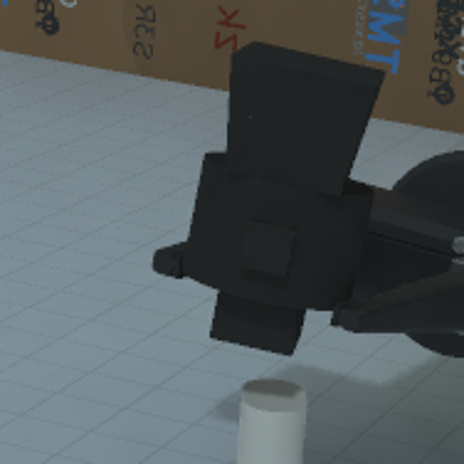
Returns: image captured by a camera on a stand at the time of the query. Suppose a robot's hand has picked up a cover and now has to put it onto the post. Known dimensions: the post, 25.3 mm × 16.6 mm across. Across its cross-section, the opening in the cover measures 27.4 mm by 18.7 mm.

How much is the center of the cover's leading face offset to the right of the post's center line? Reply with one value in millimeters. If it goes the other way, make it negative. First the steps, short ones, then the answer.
Leading end at (255, 336), post at (274, 395)
Gap along the axis ≈ 14.7 mm
Pushed straight on, it lands at (251, 390)
Its miss has a component of 23.6 px to the left
Scale that way ≈ 3.82 px/mm
Offset = 23.6 / 3.82 = 6.2 mm
Final answer: -6.2
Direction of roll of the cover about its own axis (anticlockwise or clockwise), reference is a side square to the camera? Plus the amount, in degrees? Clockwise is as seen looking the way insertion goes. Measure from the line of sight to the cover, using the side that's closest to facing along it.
Clockwise, 3°
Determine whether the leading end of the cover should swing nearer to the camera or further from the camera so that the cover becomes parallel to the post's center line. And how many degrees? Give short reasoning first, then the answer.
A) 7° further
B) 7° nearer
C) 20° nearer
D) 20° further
If it were straight, the cover would be seen about 72° from end-on
It's seen about 79° from end-on
Its tail end leans 79 - 72 = 7° further from the camera, so its leading end points nearer to the camera
Final answer: A
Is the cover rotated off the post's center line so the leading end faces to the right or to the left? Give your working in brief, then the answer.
Leading end at (255, 336)
50 mm back along its center line: (295, 143)
If it were straight, that would be at (272, 144)
The difference has a component of 23.7 px to the right
At about 4.0 px/mm, that's 23.7 / 4.0 = 5.9 mm
Its tail end leans asin(5.9 / 50) = 7° that way, so its leading end points to the left
Final answer: Left
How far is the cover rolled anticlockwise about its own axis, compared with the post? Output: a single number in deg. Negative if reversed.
-9
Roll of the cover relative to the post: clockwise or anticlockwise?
Clockwise
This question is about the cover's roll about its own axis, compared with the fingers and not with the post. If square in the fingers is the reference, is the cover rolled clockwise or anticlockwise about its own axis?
Anticlockwise
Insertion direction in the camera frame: [-0.09, 0.89, 0.46]
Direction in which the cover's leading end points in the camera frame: [-0.21, 0.92, 0.34]
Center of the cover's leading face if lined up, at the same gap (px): (279, 341)
